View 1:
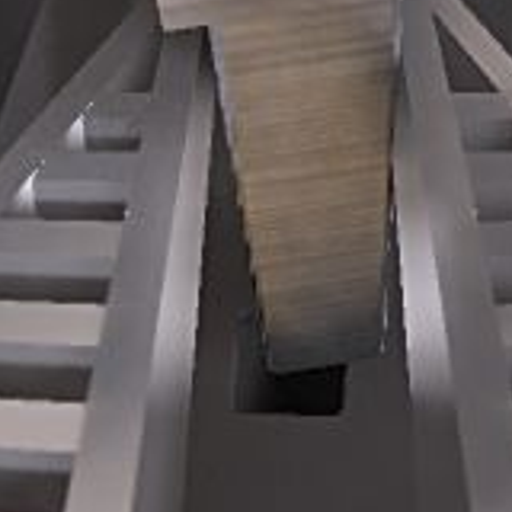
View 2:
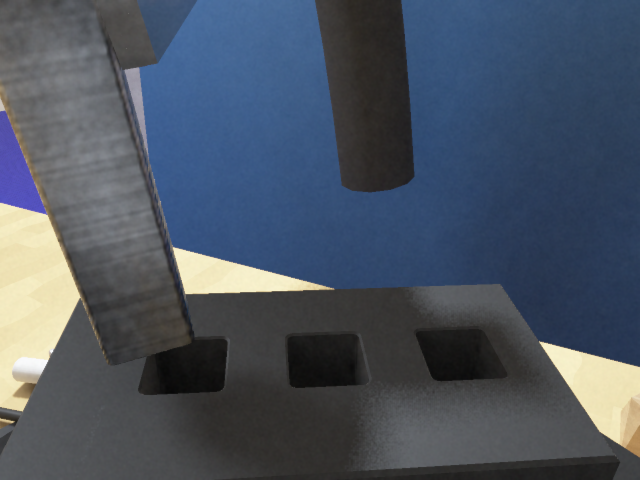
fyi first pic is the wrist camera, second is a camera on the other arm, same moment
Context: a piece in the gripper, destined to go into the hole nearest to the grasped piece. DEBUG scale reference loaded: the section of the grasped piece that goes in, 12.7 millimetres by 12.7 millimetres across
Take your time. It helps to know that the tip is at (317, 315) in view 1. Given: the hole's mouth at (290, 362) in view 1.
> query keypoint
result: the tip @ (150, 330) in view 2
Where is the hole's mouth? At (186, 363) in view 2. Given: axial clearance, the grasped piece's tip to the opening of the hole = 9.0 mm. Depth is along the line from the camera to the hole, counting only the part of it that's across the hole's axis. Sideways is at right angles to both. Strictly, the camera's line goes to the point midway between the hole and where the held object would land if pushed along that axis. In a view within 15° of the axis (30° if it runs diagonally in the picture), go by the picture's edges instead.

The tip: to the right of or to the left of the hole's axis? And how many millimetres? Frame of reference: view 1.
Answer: right, 5 mm
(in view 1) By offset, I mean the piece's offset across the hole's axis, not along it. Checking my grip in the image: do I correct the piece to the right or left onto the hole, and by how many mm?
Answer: Left, 5 mm
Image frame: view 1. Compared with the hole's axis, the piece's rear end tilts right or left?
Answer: right
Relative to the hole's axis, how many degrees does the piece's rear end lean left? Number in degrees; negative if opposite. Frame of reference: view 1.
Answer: -7
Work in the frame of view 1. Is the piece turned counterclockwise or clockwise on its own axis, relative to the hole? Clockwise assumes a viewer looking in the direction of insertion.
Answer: counterclockwise
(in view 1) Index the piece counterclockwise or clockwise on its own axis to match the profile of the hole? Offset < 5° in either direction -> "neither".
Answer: clockwise
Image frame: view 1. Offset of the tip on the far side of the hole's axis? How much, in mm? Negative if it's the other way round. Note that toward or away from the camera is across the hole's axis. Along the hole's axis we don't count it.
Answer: 0
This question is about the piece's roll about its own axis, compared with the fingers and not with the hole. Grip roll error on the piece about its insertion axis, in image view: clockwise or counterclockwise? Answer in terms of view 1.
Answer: counterclockwise
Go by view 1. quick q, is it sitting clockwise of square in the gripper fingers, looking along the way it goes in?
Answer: no
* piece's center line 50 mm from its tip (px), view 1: (298, 31)
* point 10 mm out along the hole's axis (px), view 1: (275, 330)
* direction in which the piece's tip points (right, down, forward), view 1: [0.04, 0.65, 0.76]
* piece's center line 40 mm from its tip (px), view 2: (63, 66)
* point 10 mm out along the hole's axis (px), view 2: (180, 315)
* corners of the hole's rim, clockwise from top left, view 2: (153, 339), (228, 336), (223, 389), (139, 393)
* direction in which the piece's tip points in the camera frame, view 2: [0.09, 0.85, 0.53]
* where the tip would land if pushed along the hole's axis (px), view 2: (157, 374)
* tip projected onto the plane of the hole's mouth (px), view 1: (328, 344)
